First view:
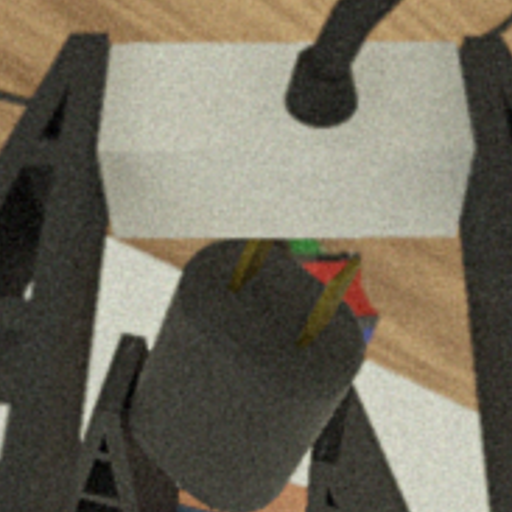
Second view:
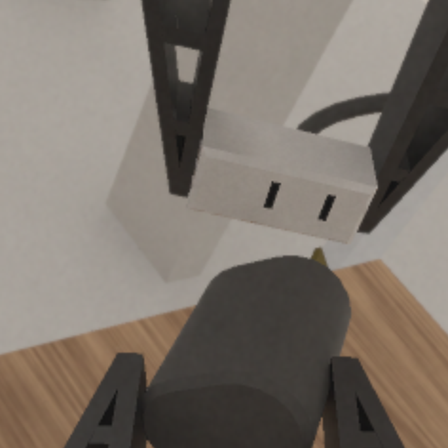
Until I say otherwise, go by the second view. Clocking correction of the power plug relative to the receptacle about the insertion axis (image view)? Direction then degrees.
CW 38 deg
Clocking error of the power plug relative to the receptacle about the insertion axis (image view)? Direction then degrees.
CCW 38 deg
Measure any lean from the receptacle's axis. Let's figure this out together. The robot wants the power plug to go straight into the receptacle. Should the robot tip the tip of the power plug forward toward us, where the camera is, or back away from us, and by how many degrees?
Forward toward us, 11 degrees.
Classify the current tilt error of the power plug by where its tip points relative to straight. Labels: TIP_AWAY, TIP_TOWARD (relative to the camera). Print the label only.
TIP_AWAY
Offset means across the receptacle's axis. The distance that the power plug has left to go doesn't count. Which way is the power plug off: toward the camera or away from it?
Away from the camera, 4.4 mm.
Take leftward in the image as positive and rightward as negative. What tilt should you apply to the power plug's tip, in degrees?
14°
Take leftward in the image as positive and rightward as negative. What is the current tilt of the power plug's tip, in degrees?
-14°
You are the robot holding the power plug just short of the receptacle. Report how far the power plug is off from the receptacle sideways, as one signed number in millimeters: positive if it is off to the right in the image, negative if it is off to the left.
-1.9 mm
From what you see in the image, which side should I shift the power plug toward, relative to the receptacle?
The right
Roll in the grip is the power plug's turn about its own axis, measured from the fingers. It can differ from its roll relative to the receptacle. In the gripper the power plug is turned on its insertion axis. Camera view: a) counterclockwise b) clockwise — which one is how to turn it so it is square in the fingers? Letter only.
b
